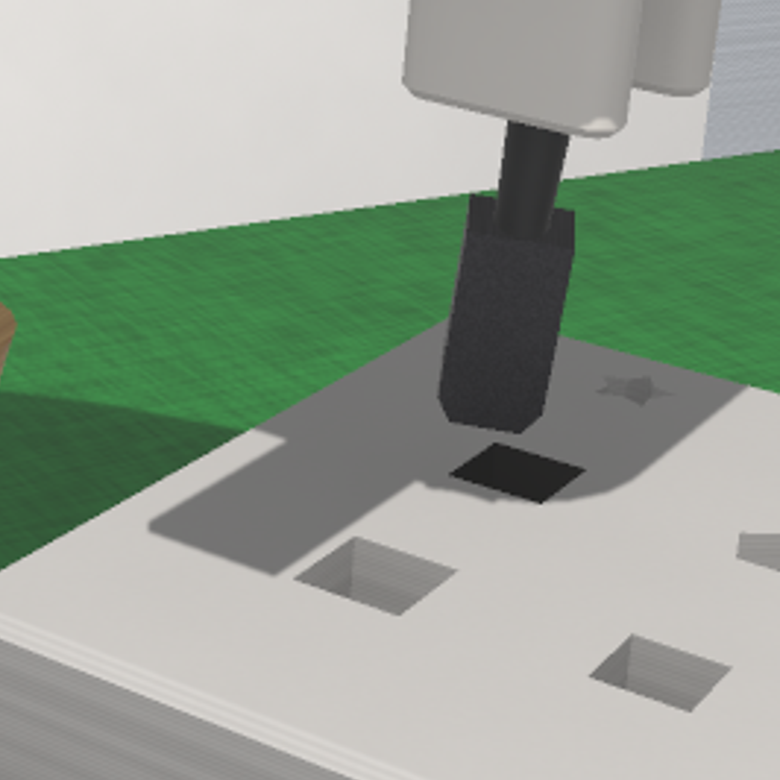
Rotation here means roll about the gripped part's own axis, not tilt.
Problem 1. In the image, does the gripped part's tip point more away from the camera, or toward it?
away

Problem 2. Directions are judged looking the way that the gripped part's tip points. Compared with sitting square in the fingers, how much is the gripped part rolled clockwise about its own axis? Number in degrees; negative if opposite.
-27

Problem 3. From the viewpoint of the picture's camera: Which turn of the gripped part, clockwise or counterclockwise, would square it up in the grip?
clockwise

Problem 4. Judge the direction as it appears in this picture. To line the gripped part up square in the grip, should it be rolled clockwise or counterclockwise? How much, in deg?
clockwise, 27 deg
